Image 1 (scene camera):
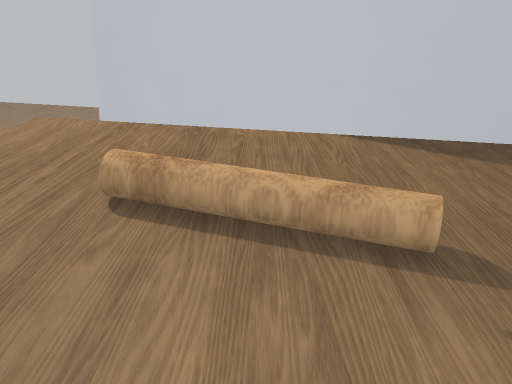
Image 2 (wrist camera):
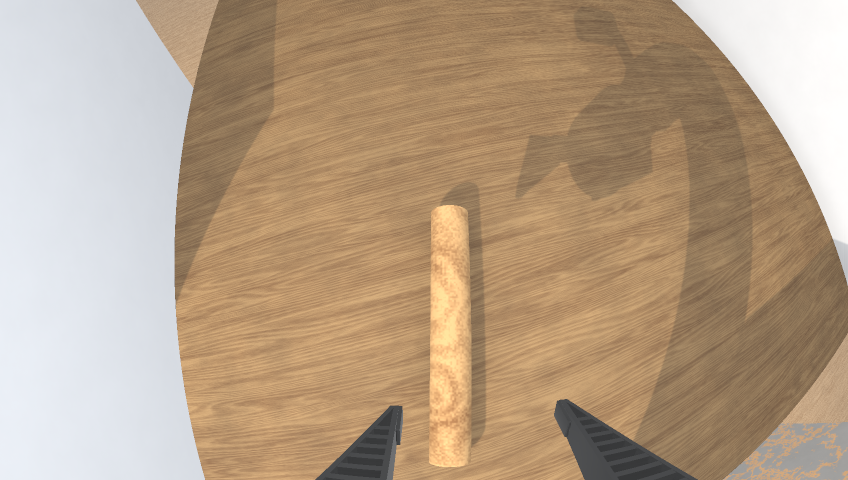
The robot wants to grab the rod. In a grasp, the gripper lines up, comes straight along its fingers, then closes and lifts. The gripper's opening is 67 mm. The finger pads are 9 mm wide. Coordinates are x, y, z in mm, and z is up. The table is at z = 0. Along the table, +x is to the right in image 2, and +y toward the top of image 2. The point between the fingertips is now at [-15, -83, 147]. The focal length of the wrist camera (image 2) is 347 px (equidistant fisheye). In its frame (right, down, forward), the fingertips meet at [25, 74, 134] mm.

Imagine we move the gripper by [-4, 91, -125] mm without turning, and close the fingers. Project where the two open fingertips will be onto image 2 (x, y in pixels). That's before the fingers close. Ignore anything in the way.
[410, 280] and [491, 280]

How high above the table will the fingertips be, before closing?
22 mm

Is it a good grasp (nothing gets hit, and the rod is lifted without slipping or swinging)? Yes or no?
Yes
